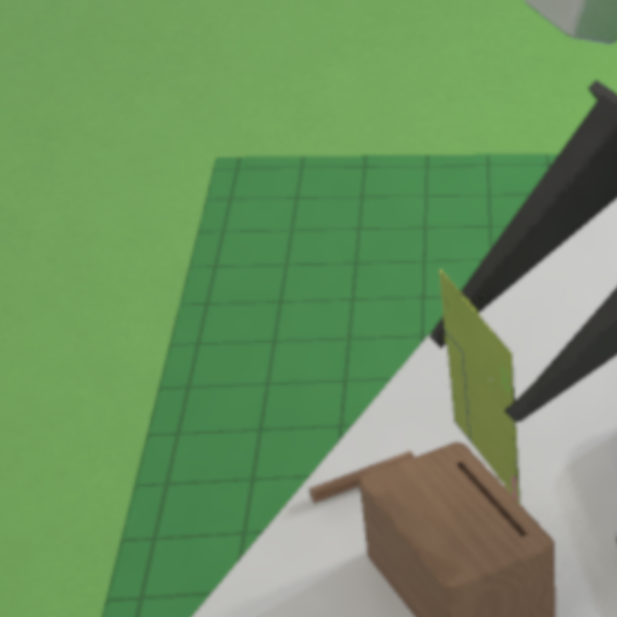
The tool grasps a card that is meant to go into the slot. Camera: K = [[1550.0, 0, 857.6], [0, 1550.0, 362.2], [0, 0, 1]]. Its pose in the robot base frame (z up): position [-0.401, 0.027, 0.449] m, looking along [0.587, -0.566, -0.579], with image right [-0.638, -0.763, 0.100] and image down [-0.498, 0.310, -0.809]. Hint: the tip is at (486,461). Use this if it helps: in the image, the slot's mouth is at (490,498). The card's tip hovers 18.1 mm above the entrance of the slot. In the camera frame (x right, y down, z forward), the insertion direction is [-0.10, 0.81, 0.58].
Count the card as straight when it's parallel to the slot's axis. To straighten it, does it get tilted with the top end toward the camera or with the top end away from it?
Top away

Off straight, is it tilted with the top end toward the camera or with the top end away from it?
Top toward

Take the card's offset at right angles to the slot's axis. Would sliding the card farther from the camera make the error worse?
Yes

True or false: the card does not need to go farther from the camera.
True

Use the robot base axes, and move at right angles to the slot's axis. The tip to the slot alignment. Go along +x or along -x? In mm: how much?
2.4 mm -x

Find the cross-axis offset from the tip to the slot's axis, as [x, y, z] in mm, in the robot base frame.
[-2.4, 0.1, 0.0]

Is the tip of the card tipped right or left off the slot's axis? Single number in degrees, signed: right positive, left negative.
1

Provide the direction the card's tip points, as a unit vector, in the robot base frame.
[0.13, -0.09, -0.99]
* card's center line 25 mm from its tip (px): (483,420)
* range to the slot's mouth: 67.4 cm
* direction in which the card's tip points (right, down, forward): [-0.12, 0.71, 0.70]
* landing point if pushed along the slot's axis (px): (488,495)
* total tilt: 9°
